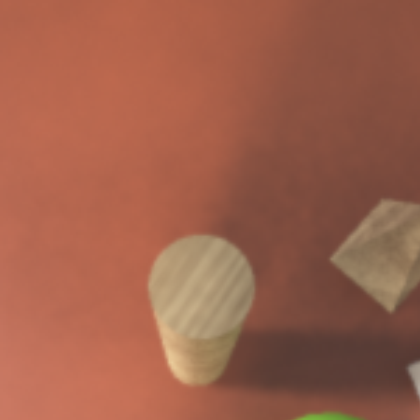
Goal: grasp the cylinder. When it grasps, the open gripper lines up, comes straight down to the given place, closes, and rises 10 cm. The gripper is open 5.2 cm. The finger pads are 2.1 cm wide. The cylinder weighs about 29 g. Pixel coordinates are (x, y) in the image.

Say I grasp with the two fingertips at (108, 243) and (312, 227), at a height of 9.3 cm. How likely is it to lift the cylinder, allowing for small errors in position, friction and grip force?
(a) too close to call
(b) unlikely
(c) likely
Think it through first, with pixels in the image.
Way in: clear.
The fingers overlap it by 2.2 cm from their tips.
They only catch its edge, so the first finger pushes it aside.
Answer: b
